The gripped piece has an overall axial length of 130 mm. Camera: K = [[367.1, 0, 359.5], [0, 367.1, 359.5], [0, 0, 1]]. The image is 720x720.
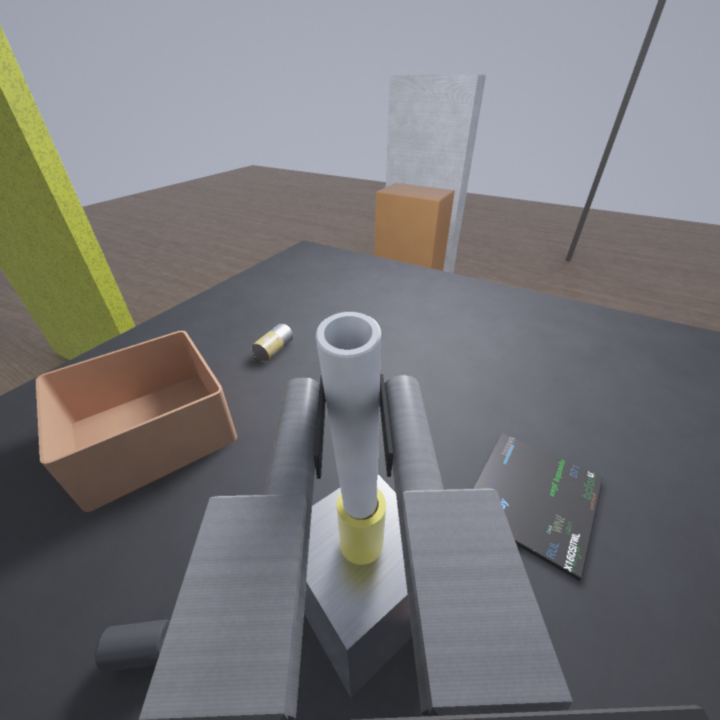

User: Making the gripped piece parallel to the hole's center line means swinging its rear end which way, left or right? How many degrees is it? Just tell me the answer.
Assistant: 1° right

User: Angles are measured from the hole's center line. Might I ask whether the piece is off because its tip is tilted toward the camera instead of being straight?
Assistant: No

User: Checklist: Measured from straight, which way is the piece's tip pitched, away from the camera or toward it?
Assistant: The tip is pitched 10° away from the camera.

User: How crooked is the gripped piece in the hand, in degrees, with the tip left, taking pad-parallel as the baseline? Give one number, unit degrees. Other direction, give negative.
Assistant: -2

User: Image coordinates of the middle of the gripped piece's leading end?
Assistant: (359, 500)

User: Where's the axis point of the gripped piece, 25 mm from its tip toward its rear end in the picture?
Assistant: (358, 481)

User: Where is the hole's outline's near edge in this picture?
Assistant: (361, 520)

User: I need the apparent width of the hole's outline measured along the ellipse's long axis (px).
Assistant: 35

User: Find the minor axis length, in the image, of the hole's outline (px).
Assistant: 32

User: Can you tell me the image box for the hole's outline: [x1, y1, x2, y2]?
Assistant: [343, 487, 378, 520]

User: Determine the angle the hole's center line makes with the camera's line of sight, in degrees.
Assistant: 31

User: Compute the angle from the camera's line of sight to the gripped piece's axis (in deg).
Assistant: 21

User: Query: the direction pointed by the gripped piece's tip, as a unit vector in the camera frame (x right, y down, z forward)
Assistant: [0.03, 0.67, 0.75]

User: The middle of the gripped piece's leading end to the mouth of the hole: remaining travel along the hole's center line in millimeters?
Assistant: 1.9 mm

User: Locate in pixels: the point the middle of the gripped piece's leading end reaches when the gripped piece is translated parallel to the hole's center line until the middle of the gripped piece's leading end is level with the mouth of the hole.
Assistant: (359, 502)
